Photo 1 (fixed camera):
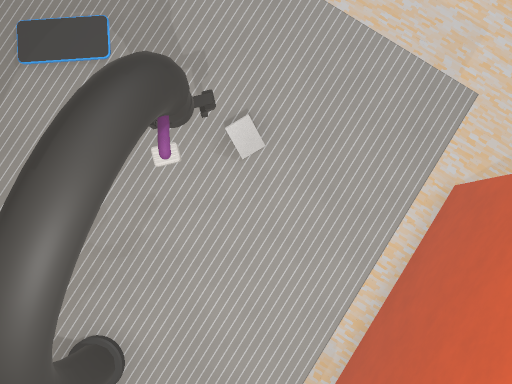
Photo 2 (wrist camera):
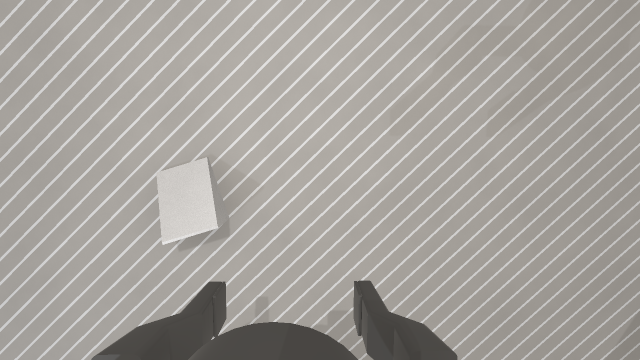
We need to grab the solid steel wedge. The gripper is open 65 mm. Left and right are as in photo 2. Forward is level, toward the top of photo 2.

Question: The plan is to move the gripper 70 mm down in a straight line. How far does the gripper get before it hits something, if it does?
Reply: All the way
